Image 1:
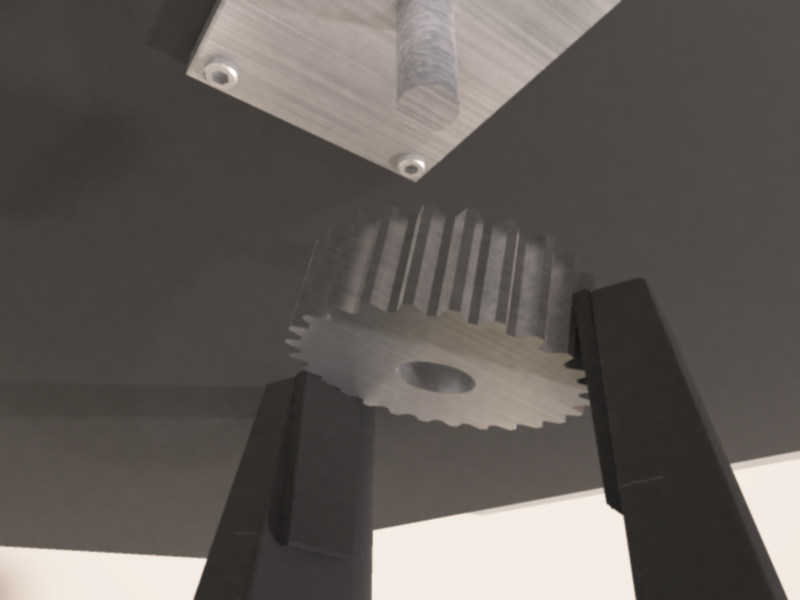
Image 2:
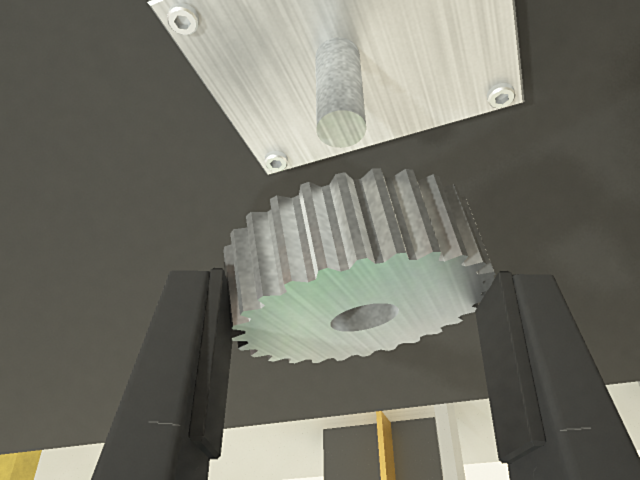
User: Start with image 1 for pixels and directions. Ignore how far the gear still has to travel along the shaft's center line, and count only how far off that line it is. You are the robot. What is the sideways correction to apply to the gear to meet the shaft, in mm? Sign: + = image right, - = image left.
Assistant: -2 mm
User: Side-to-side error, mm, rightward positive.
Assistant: 2 mm
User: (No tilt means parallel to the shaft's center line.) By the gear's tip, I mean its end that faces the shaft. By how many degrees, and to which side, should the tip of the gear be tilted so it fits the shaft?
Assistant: 11° to the left
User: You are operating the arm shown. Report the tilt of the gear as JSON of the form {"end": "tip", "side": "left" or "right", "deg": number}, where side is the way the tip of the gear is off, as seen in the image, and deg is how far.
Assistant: {"end": "tip", "side": "right", "deg": 11}
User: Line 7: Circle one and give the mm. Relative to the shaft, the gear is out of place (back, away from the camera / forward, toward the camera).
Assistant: Back, away from the camera, 4 mm
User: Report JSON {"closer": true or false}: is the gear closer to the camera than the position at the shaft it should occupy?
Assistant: {"closer": false}
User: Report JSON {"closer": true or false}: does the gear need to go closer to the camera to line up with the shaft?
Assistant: {"closer": true}
